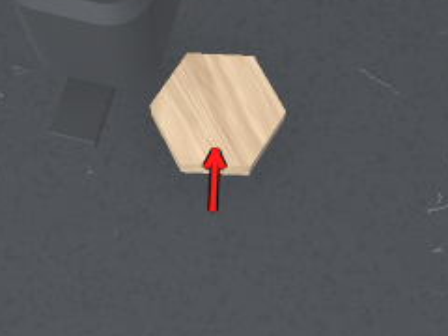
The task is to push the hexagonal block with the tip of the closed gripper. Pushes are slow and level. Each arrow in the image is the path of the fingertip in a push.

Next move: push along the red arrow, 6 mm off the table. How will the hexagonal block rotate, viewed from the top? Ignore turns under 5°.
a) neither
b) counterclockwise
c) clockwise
a
